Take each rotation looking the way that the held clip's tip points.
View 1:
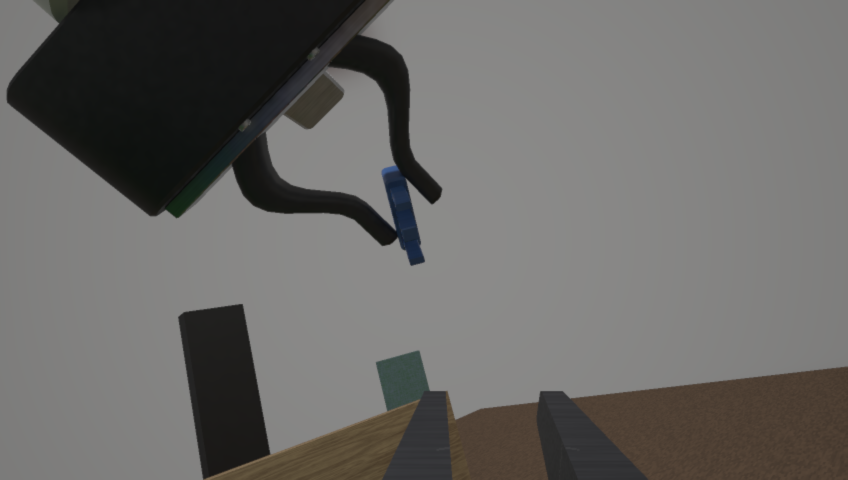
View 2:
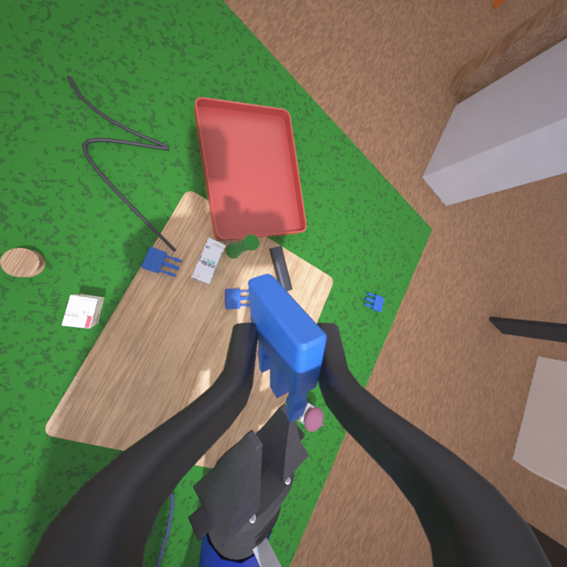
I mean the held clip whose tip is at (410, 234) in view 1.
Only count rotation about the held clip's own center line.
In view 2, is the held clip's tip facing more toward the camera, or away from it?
away
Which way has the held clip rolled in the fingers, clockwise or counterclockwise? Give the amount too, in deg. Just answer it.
30.3° counterclockwise
